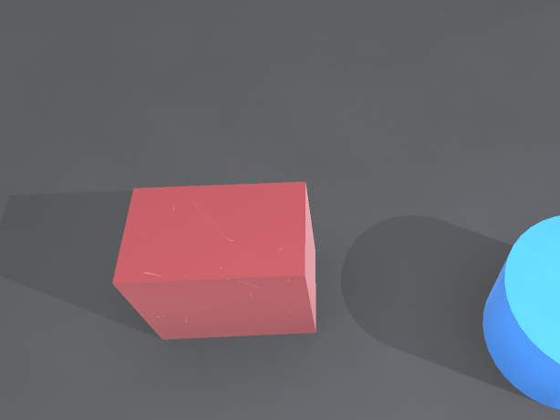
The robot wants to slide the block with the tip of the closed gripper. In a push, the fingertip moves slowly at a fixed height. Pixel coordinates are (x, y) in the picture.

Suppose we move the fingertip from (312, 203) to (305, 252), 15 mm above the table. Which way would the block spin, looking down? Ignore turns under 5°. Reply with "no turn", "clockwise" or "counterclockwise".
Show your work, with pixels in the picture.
In the picture, it goes mostly down.
The center of mass is at (230, 264). Projected to the push's height, it's at (235, 277).
The push's line passes right of the center of mass.
Pushing down, right of the center of mass, turns it clockwise.
Answer: clockwise
